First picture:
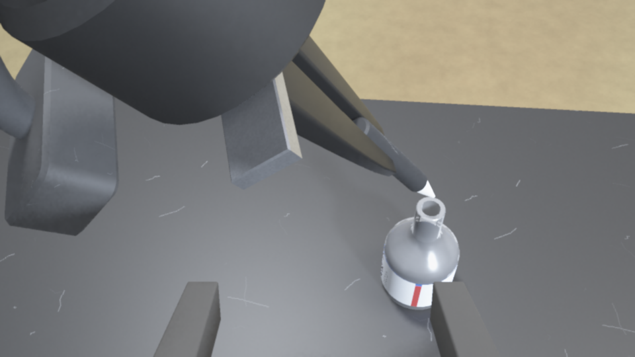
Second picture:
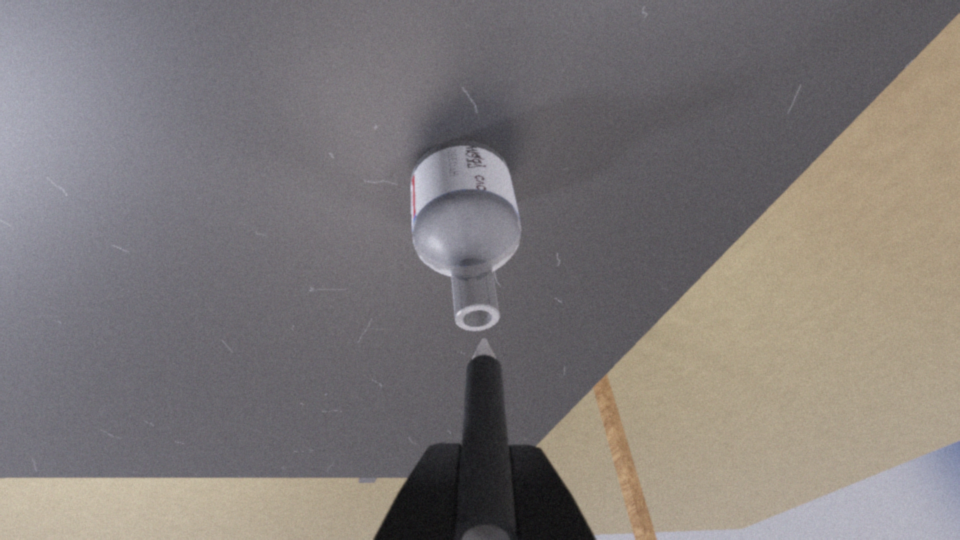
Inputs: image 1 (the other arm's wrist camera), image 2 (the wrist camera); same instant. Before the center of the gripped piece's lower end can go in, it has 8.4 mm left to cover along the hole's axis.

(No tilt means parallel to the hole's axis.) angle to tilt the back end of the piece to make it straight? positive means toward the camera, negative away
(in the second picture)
-33°
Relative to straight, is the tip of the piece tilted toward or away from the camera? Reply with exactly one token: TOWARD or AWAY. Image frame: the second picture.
AWAY
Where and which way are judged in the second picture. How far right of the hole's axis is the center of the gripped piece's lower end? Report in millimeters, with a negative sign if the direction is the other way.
1.2
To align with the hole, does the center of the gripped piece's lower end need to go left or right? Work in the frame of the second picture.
left
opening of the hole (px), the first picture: (430, 208)
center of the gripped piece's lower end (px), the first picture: (433, 196)
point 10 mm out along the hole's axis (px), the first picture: (433, 196)
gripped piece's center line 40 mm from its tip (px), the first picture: (399, 166)
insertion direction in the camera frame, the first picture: [0.01, 0.63, 0.77]
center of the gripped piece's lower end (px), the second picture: (484, 340)
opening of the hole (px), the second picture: (477, 318)
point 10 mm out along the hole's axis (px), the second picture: (480, 344)
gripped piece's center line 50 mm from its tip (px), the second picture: (484, 434)
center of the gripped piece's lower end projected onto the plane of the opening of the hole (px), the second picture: (481, 319)
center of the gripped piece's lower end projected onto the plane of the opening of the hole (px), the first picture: (430, 206)
